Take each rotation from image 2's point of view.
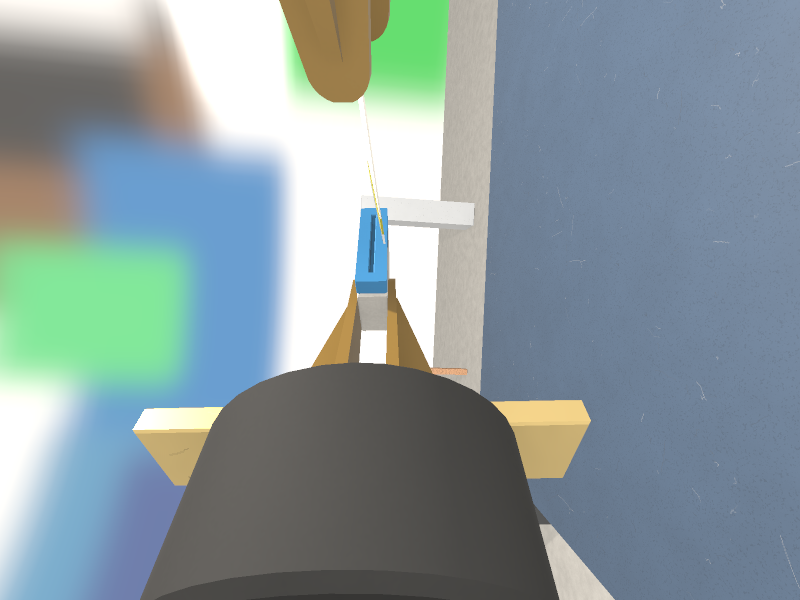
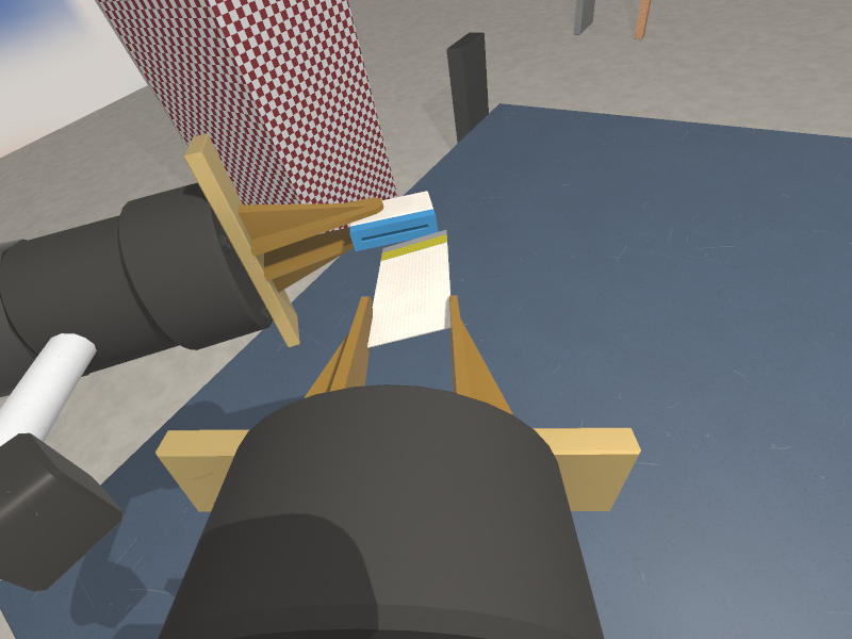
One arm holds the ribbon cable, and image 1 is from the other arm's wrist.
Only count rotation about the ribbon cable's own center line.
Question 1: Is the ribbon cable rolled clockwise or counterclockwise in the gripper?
counterclockwise
